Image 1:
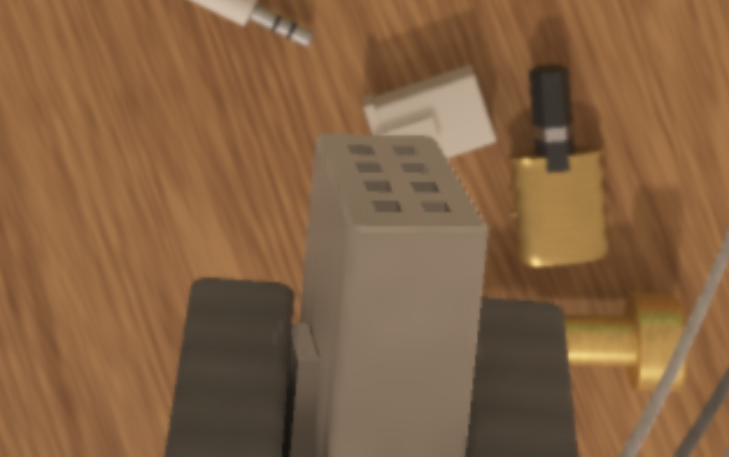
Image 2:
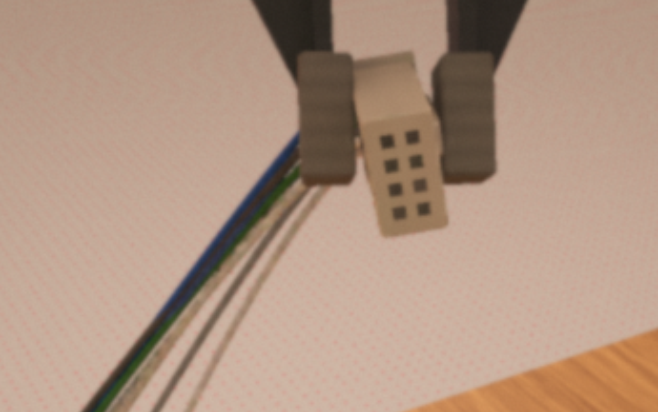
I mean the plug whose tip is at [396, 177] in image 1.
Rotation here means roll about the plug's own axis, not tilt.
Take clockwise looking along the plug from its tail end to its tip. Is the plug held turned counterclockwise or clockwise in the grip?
Clockwise
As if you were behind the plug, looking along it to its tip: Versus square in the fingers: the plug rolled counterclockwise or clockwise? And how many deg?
Clockwise, 10°
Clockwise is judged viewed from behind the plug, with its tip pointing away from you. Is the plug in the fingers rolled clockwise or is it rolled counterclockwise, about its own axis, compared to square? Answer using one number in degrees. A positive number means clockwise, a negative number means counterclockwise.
+10
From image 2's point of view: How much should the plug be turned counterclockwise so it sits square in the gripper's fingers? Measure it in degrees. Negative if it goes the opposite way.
-10
